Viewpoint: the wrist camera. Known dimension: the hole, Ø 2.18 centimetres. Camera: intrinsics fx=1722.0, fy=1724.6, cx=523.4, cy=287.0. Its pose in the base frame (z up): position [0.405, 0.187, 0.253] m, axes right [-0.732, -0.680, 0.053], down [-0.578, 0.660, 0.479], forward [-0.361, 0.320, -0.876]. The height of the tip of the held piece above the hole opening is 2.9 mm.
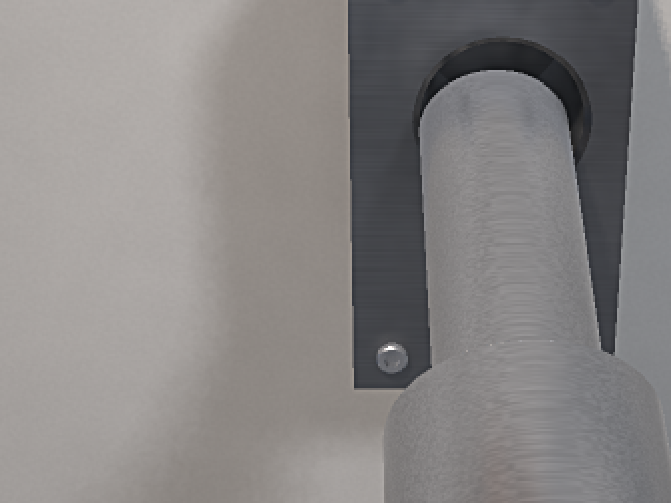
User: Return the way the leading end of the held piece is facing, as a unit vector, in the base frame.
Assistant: [0.21, -0.19, -0.96]
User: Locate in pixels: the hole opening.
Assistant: (502, 122)
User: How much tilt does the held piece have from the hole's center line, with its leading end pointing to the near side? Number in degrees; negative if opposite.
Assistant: 17
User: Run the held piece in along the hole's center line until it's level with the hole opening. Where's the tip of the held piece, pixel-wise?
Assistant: (492, 120)
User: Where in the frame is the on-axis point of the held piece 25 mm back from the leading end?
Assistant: (506, 263)
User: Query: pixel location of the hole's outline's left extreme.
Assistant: (420, 130)
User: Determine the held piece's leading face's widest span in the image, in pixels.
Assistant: 148
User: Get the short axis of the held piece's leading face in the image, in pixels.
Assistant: 114
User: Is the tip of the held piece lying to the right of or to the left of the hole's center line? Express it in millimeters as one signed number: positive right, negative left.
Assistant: -1.2
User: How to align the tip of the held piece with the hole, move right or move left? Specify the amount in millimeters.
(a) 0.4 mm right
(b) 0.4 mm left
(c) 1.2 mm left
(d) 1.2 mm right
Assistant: d
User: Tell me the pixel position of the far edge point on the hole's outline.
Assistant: (509, 196)
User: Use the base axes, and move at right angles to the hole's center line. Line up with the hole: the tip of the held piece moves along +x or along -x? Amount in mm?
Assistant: 1.1 mm -x
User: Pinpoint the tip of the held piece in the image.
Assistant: (493, 129)
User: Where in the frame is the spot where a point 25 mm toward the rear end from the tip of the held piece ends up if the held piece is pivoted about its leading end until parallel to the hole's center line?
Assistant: (501, 214)
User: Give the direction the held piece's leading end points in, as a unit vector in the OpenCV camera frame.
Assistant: [-0.08, -0.71, 0.70]
